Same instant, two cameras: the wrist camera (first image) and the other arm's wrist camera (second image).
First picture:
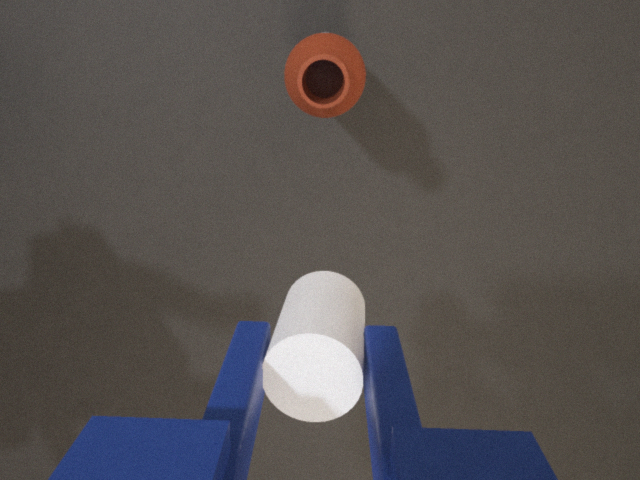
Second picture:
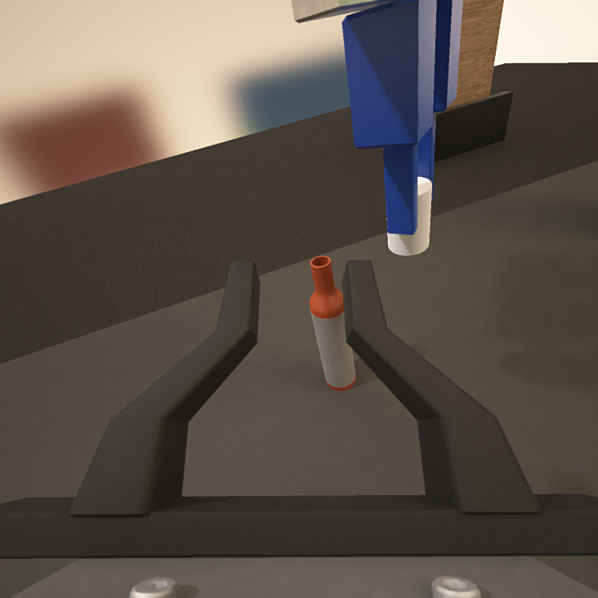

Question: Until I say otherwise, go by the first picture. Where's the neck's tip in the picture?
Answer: (323, 82)
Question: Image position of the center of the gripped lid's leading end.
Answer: (325, 307)
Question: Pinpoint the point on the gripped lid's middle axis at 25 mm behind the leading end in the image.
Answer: (312, 376)
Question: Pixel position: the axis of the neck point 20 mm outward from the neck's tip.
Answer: (321, 88)
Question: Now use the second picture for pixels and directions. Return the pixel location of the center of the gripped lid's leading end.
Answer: (408, 244)
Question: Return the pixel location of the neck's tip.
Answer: (320, 261)
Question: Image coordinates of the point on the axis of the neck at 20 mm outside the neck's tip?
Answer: (314, 226)
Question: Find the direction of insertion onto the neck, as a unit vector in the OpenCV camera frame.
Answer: [0.19, 0.76, 0.62]
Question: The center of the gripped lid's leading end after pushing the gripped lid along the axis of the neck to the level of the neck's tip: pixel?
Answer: (407, 272)
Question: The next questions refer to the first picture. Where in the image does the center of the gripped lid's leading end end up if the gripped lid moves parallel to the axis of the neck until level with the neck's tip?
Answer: (325, 279)
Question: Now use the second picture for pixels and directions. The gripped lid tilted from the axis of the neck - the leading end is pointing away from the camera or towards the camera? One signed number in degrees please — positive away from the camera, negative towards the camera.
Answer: +4
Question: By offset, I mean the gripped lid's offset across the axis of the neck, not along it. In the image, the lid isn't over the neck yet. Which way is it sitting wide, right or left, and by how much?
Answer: Right, 40.3 mm
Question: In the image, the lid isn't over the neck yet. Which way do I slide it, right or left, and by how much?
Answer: Left, 40.3 mm
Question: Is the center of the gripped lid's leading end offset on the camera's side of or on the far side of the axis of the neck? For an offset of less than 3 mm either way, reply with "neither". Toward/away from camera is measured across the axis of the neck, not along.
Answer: Camera's side
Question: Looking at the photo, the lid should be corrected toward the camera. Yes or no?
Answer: No
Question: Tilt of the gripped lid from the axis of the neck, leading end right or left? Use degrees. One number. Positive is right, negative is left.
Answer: +2
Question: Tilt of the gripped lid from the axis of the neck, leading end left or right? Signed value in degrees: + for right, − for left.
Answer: +2
